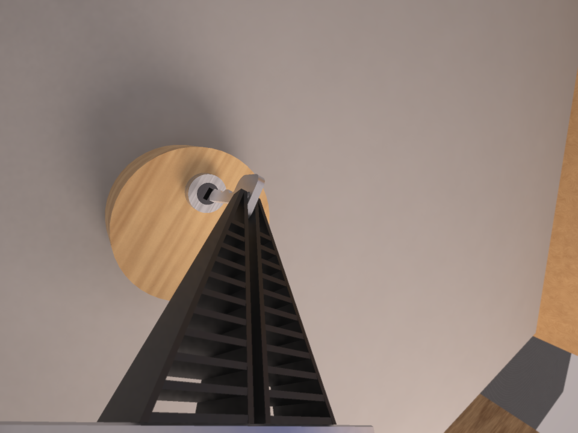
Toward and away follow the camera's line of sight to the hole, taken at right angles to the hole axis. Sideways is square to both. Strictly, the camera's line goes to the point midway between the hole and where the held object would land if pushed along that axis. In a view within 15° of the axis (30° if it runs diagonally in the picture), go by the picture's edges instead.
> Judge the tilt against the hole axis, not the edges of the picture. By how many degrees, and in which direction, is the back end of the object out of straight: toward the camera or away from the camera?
5.0°, toward the camera

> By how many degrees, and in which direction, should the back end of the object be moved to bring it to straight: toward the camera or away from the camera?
5.0°, away from the camera

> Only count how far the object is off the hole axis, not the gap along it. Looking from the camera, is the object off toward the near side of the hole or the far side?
Near side

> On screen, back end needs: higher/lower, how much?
Lower, 6.9°

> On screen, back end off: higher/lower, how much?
Higher, 6.9°
